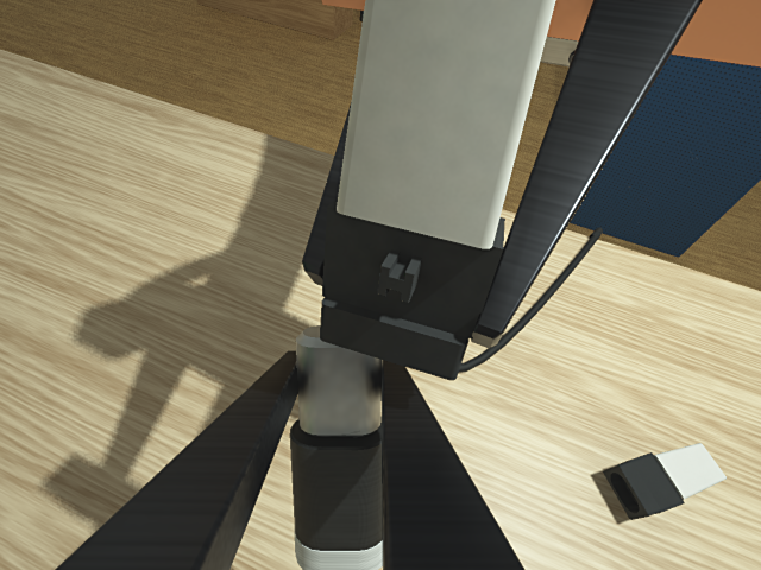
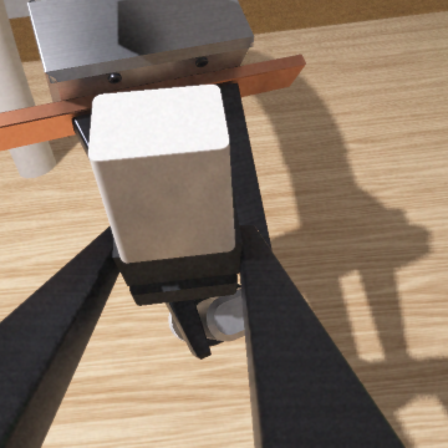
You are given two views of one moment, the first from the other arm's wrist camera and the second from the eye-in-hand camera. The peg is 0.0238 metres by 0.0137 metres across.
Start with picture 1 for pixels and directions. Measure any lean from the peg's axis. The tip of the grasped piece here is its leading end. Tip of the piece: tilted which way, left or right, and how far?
6° to the left

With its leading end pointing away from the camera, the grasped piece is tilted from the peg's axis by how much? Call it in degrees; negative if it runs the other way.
19

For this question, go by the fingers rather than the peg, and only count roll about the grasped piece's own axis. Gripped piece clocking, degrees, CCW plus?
+7°

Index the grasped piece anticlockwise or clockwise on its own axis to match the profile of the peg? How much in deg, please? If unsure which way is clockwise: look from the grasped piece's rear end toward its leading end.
Anticlockwise, 15°

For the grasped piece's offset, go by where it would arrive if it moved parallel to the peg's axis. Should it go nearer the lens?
No

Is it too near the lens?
Yes

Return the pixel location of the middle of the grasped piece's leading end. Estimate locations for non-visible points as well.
(396, 333)

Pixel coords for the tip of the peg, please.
(339, 331)

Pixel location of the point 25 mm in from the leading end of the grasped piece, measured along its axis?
(416, 233)

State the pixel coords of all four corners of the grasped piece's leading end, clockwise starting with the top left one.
(349, 293), (465, 326), (455, 383), (317, 340)

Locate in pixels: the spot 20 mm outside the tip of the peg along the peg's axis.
(337, 259)

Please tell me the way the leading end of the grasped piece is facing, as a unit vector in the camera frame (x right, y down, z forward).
[-0.13, 0.83, 0.54]

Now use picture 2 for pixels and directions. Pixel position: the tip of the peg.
(243, 312)

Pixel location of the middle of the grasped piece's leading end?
(184, 268)

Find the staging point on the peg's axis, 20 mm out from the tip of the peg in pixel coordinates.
(264, 310)

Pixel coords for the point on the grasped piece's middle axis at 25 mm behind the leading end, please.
(177, 230)

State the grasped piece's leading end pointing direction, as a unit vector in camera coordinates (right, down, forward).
[0.02, 0.61, 0.79]

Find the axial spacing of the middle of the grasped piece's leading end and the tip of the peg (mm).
7 mm

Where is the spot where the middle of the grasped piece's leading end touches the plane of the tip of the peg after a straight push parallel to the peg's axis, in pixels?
(181, 270)

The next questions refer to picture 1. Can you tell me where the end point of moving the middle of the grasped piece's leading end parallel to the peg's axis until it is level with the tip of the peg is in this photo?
(395, 360)
